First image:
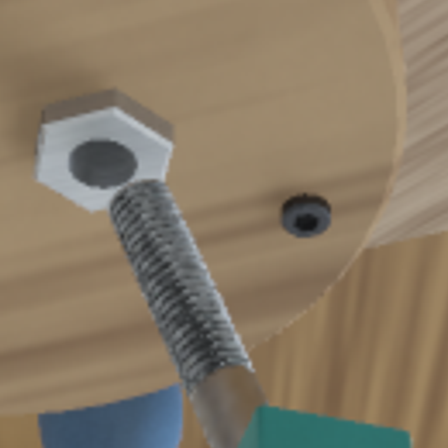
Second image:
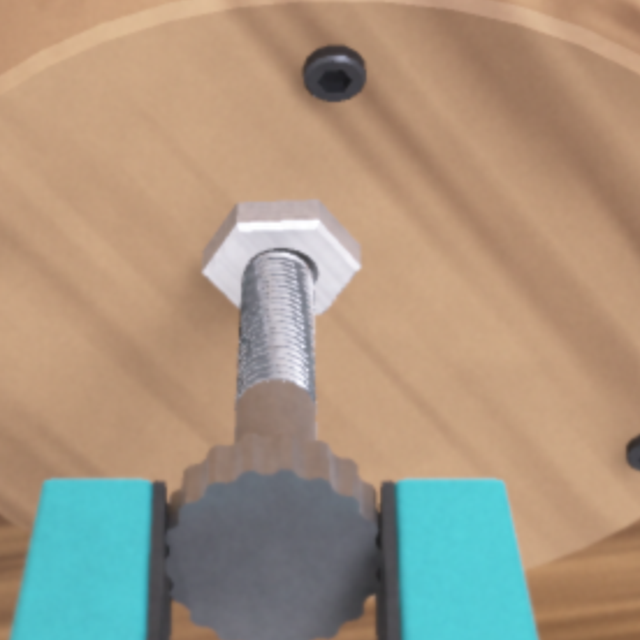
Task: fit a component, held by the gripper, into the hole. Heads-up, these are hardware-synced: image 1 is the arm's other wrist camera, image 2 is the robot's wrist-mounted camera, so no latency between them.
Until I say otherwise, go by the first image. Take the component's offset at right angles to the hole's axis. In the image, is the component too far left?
No
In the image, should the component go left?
Yes
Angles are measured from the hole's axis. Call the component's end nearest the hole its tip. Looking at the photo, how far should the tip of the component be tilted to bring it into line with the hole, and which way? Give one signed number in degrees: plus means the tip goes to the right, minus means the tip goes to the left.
20°
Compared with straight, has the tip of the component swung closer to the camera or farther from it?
closer
